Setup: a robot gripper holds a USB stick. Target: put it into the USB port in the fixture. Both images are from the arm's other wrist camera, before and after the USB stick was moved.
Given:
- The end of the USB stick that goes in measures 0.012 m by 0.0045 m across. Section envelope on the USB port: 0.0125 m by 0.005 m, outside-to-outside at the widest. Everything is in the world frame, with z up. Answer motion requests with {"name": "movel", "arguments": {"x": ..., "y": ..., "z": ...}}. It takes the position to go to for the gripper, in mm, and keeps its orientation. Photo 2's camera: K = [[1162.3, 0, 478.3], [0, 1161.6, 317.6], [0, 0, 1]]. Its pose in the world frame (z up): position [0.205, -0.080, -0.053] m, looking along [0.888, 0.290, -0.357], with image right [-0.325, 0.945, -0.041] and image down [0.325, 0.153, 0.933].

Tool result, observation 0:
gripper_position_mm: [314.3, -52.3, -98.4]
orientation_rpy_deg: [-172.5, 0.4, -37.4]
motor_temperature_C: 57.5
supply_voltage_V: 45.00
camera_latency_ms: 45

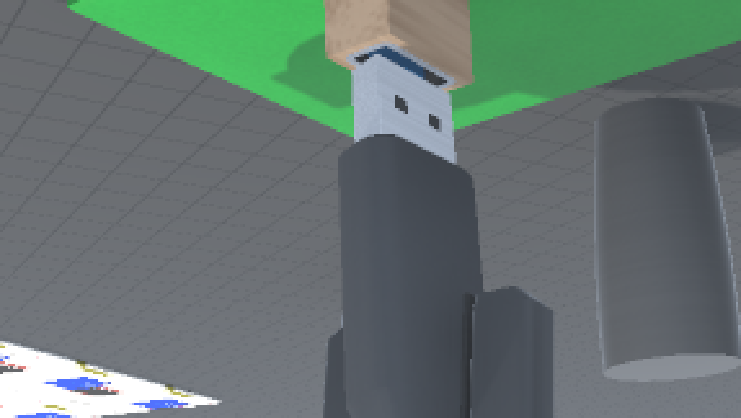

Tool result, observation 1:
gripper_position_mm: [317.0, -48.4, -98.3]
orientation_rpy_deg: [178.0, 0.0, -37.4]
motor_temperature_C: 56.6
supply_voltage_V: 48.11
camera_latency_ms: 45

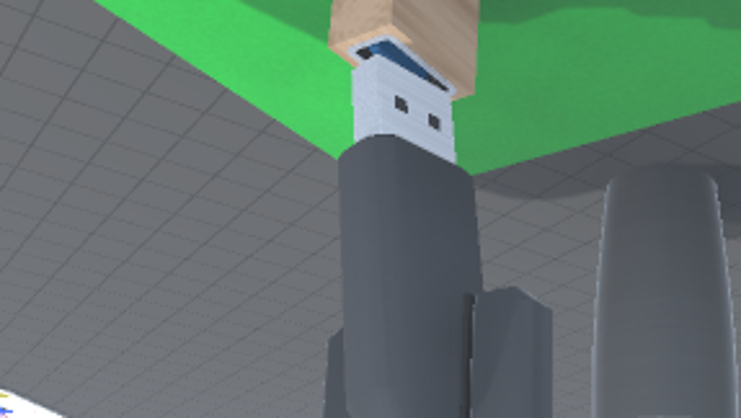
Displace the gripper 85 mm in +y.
{"name": "movel", "arguments": {"x": 317.0, "y": 36.6, "z": -98.3}}
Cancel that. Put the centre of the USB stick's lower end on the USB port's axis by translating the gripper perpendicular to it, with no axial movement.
{"name": "movel", "arguments": {"x": 316.9, "y": -48.3, "z": -98.3}}
